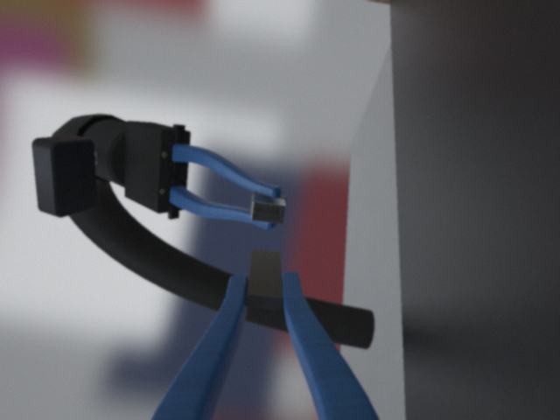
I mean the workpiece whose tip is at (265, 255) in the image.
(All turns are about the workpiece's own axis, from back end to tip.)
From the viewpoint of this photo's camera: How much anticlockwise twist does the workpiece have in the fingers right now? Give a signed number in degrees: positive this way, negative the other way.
-12
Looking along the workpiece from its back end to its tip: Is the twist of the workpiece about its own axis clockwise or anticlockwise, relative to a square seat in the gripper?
clockwise
